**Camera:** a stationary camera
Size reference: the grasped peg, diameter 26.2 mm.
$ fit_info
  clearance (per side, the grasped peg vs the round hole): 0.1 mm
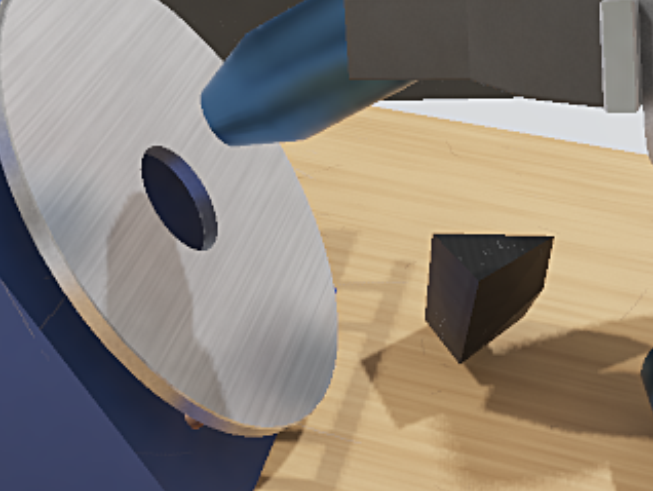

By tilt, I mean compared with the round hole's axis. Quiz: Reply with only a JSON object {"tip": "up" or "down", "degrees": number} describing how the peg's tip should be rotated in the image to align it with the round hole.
{"tip": "down", "degrees": 3}
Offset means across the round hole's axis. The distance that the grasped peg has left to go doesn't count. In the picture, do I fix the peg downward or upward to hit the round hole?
Fix it downward in the picture.
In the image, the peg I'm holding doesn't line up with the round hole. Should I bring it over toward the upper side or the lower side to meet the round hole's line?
lower
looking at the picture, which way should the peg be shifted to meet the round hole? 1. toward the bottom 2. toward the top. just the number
1
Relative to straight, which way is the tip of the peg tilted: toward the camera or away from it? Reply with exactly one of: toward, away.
away
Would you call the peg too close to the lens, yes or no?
Yes
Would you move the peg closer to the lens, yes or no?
No
